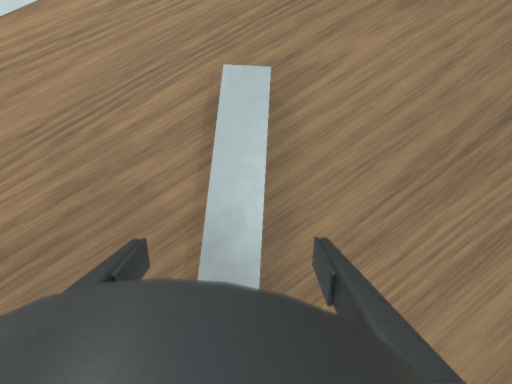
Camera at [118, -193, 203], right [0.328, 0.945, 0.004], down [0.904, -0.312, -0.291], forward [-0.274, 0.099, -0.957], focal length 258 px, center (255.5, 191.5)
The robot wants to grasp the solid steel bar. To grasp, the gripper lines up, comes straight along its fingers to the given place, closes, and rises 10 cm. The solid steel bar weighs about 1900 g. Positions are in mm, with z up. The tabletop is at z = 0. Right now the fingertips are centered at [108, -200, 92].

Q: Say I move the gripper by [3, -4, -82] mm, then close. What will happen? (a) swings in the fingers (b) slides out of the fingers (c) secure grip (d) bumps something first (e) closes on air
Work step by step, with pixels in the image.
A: Open fingertips: [188, 266] and [284, 265]
Their height above the table: 10 mm
Way in: clear.
The fingers overlap it by 26 mm from their tips.
Width at the pads: 40 mm
Once gripped, the pads press on it head-on.
Weight: about 1900 g
Center of mass: [237, 198]
That's more twist than the pads can resist.
Answer: a

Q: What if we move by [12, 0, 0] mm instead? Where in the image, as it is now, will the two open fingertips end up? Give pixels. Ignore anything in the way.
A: [154, 279] and [323, 278]

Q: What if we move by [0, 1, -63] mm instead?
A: [188, 258] and [293, 257]
